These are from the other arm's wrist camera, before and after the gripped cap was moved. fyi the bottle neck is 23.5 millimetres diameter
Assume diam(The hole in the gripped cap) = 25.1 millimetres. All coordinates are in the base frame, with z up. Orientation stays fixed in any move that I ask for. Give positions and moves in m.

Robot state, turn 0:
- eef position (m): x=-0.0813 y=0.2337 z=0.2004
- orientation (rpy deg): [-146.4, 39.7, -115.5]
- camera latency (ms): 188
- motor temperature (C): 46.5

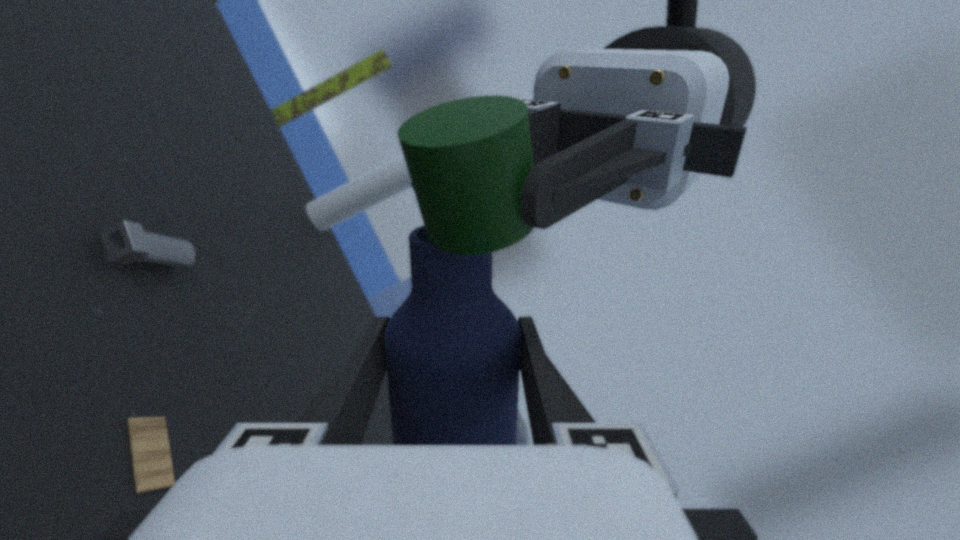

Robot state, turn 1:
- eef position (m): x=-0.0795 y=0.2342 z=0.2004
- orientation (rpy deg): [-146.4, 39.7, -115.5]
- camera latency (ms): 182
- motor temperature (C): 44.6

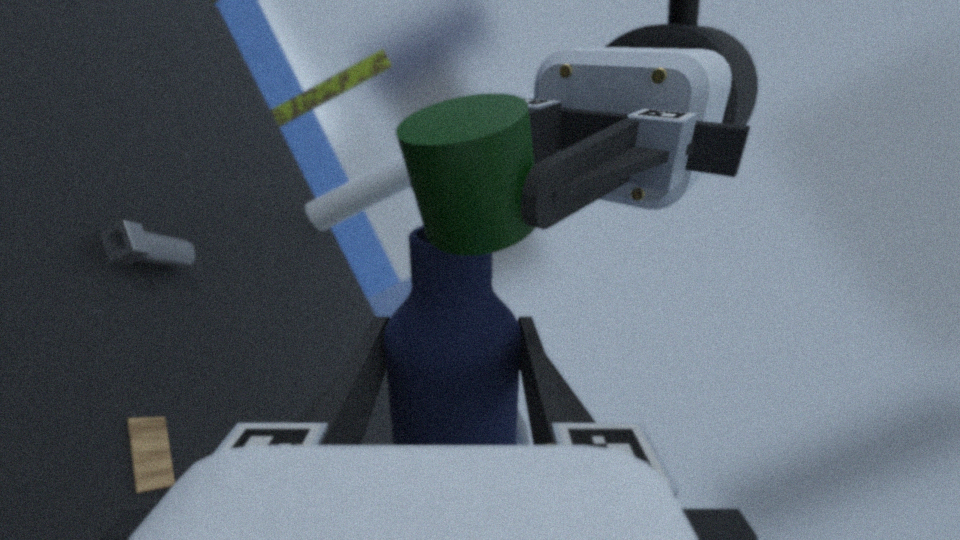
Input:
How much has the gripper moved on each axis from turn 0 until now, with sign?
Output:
x=0.0018 y=0.0005 z=0.0000
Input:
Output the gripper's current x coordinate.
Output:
-0.0795
